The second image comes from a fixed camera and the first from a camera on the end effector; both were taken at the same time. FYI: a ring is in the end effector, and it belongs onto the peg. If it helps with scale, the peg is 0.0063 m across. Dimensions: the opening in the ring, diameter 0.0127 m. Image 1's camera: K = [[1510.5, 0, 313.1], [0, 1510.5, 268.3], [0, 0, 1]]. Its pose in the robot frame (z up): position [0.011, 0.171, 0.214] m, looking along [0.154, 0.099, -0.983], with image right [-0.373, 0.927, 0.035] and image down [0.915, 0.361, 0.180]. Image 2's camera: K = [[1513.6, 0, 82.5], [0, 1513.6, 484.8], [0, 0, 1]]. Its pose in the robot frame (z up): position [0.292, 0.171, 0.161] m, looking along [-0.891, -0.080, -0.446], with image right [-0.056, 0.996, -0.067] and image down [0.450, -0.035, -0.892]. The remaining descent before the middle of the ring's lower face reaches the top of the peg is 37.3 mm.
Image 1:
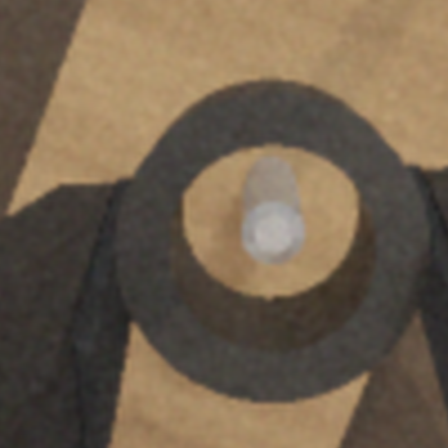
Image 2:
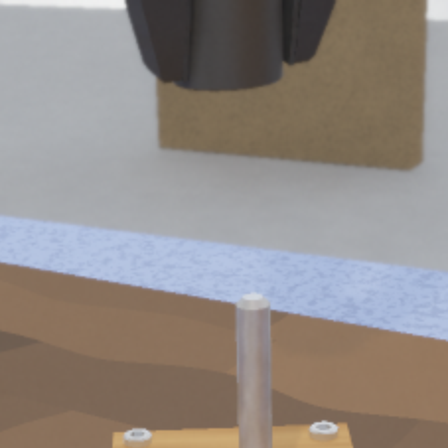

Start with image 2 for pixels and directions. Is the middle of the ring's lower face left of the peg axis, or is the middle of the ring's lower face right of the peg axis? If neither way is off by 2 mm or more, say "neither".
left
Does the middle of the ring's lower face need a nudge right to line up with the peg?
yes
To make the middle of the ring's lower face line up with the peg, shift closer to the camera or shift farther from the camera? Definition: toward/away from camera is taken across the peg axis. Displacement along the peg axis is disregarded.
closer
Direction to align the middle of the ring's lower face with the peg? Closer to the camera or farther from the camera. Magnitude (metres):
0.0069 m closer
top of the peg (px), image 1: [273, 235]
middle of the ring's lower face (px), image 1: [270, 211]
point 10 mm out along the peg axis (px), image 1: [274, 252]
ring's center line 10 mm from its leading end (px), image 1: [271, 230]
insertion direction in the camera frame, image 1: [-0.03, -0.18, 0.98]
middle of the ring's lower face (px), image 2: [227, 79]
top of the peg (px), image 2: [252, 296]
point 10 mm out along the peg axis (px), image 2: [251, 243]
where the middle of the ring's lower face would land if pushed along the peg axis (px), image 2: [232, 284]
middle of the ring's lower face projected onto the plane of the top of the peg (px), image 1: [267, 156]
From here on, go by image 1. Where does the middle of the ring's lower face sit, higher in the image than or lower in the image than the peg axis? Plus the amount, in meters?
0.0077 m higher
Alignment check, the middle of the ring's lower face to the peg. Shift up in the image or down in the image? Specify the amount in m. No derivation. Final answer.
0.0077 m down
